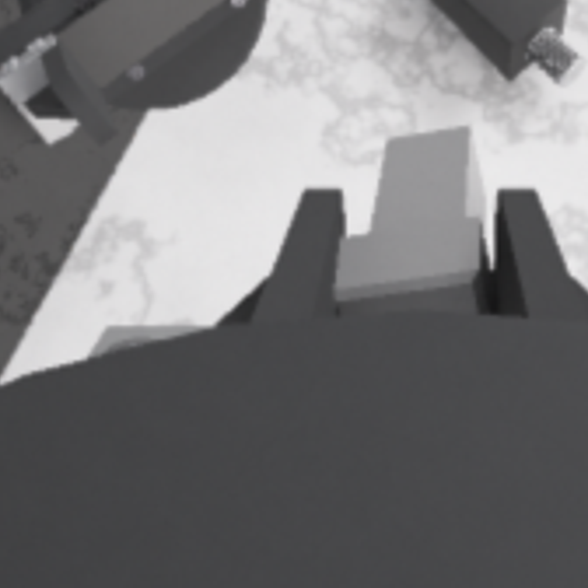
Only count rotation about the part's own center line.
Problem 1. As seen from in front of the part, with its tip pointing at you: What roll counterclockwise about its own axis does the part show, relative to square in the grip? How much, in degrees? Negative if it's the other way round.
-13
